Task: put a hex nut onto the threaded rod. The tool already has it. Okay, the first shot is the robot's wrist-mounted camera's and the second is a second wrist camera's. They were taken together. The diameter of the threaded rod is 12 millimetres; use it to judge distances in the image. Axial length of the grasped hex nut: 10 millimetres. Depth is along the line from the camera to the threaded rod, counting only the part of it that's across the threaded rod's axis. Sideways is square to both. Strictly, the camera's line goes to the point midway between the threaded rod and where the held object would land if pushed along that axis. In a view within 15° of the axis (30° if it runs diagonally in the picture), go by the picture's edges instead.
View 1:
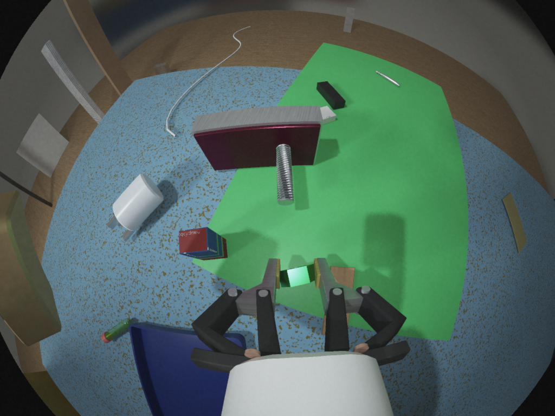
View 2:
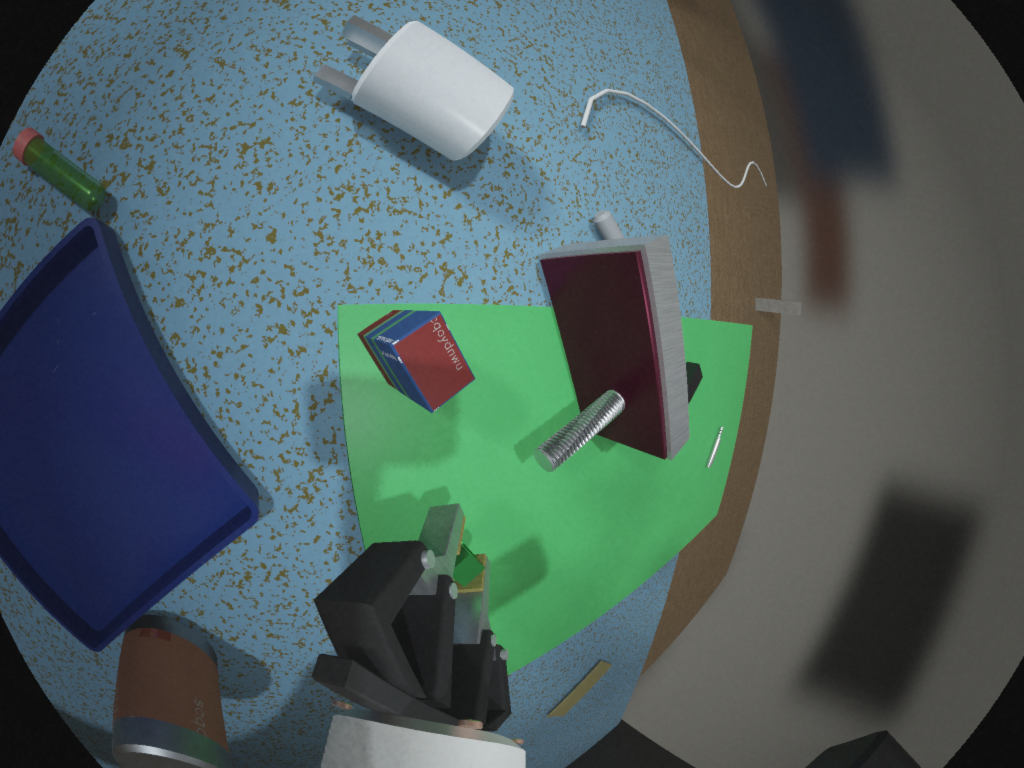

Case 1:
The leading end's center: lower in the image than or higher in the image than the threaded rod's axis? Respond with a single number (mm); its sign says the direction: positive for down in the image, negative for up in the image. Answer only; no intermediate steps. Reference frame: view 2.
+6.9

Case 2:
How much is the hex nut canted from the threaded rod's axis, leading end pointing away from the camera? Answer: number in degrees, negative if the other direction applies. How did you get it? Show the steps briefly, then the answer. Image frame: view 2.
If it were straight, the hex nut would be seen about 85° from end-on
It's seen about 93° from end-on
Its tail end leans 93 - 85 = 8° farther from the camera, so its leading end points closer to the camera
=> -8

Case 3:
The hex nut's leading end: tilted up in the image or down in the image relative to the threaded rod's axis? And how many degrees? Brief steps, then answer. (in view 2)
Leading end at (464, 545)
10 mm back along its center line: (444, 563)
If it were straight, that would be at (442, 562)
The difference has a component of 2.5 px down in the image
At about 2.82 px/mm, that's 2.5 / 2.82 = 0.9 mm
Its tail end leans asin(0.9 / 10) = 5° that way, so its leading end points up in the image
=> 5° up
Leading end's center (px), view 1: (295, 267)
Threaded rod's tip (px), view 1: (285, 202)
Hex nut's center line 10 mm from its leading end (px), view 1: (299, 283)
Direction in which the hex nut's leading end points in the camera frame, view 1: [-0.20, -0.93, 0.32]
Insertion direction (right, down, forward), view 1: [-0.04, -0.93, 0.36]
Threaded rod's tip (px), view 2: (542, 461)
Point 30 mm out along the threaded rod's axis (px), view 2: (484, 507)
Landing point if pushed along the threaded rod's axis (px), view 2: (554, 474)
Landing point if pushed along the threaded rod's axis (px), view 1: (292, 199)
